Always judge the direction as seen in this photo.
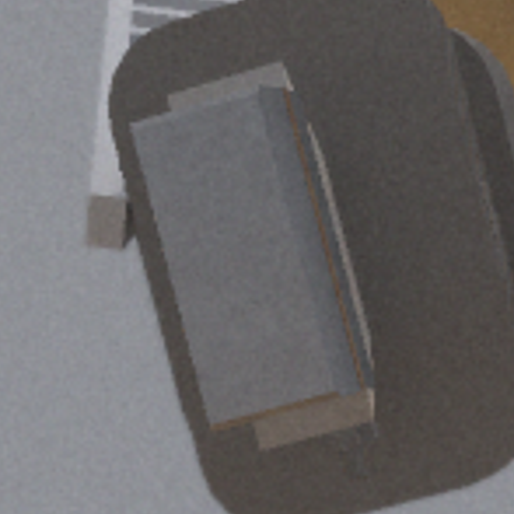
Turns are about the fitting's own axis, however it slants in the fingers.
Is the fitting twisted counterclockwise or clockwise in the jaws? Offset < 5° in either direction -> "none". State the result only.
Counterclockwise
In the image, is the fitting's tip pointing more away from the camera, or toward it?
Toward
